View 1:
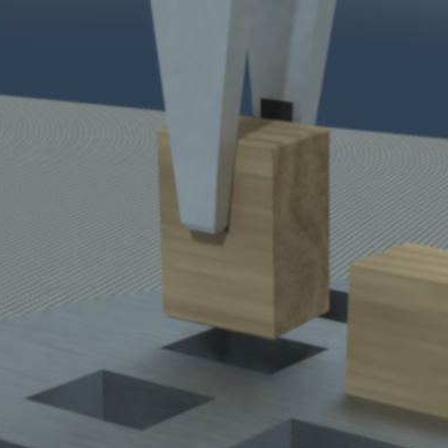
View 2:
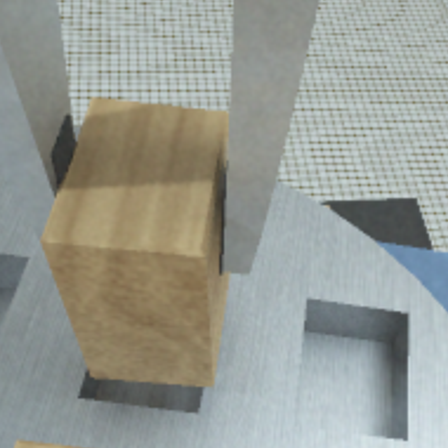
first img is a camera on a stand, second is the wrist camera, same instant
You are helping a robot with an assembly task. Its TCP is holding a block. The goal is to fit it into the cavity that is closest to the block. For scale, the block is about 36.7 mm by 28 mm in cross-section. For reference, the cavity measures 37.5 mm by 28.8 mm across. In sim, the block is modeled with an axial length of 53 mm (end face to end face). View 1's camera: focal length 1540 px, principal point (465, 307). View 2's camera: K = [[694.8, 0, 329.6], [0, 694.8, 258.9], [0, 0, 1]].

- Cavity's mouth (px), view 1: (245, 348)
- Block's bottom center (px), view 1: (247, 314)
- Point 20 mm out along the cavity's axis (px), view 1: (246, 279)
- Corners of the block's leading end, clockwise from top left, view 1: (167, 317), (223, 292), (325, 312), (273, 339)
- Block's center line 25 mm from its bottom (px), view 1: (245, 229)
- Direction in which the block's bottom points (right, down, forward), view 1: [-0.03, 0.95, 0.32]
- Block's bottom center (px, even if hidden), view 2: (167, 316)
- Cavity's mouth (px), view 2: (155, 338)
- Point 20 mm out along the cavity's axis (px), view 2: (152, 296)
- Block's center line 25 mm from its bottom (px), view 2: (157, 257)
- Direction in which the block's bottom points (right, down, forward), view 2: [-0.11, 0.58, 0.80]
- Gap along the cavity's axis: 8.9 mm
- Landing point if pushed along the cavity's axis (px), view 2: (168, 334)
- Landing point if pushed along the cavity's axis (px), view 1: (246, 344)
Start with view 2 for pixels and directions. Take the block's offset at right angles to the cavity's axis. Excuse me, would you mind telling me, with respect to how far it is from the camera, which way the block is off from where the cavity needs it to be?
Too far from the camera
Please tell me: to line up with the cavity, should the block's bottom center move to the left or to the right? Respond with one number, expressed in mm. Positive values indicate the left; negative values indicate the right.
+3.1
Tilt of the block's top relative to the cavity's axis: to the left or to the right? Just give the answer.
Left
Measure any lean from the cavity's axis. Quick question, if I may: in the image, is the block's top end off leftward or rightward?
It is off 3° leftward.
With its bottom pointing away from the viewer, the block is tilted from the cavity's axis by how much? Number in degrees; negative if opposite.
-1
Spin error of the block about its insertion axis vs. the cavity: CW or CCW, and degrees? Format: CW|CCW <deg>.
CCW 2
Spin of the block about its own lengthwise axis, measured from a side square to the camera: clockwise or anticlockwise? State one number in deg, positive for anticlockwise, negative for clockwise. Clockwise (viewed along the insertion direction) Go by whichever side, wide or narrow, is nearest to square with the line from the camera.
-17
